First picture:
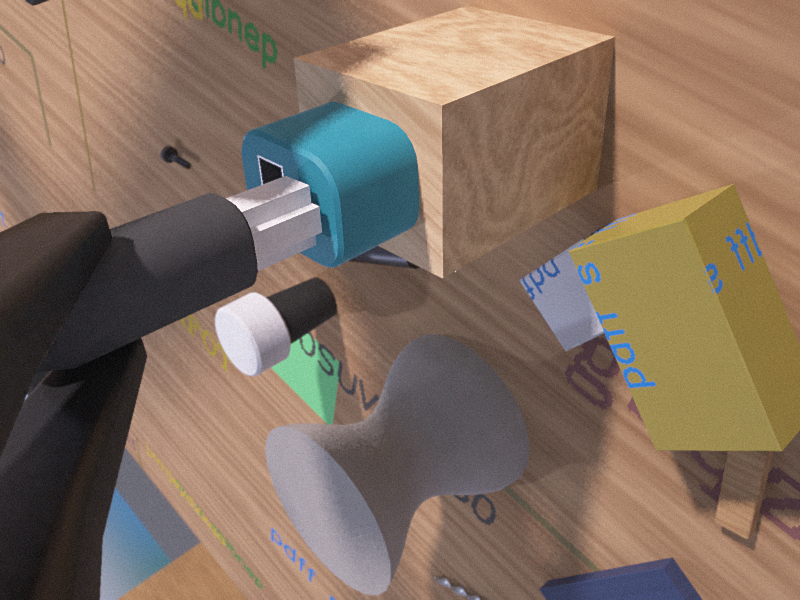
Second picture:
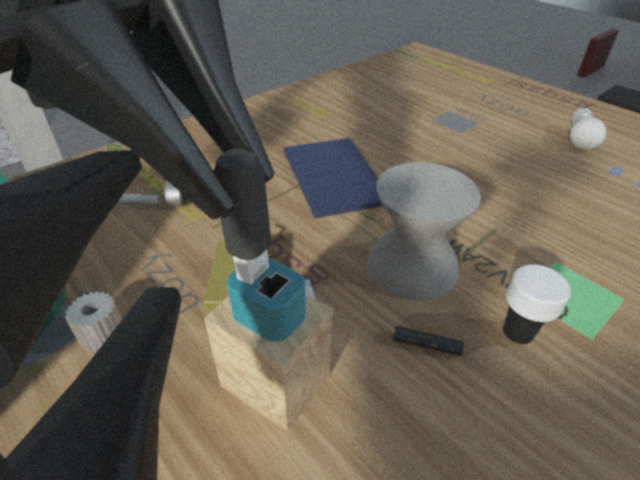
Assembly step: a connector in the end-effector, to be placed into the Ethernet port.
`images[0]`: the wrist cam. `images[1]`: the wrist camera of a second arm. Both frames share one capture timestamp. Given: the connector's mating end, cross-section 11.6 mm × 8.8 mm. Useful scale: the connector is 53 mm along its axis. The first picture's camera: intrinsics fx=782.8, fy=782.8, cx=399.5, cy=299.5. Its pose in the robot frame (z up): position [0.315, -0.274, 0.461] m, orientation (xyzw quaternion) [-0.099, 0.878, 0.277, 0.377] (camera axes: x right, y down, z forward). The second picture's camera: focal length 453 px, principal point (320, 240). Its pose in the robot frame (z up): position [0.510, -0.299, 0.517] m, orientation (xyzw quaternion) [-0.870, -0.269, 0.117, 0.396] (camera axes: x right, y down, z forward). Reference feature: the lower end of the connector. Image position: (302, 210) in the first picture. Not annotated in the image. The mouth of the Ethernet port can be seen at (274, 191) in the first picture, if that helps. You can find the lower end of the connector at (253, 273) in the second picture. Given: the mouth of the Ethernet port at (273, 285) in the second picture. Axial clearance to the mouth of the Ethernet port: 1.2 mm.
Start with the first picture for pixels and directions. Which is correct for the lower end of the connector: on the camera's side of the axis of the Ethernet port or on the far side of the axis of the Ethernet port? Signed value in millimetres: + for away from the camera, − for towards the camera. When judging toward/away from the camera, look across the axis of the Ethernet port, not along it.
-8.7

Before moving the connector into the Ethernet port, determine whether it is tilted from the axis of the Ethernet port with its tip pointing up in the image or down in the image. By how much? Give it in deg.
Down, 1°

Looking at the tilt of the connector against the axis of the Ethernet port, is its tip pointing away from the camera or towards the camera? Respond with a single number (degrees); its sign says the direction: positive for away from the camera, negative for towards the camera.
1
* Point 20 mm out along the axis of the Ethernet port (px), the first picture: (181, 230)
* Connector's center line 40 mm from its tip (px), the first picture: (91, 297)
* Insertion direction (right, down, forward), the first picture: [0.72, -0.41, 0.56]
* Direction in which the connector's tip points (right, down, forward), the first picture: [0.72, -0.39, 0.58]
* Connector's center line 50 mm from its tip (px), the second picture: (237, 166)
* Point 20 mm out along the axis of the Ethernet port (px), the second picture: (270, 247)
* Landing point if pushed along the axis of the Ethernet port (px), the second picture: (253, 275)
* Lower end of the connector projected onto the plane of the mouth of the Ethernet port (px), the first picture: (307, 207)
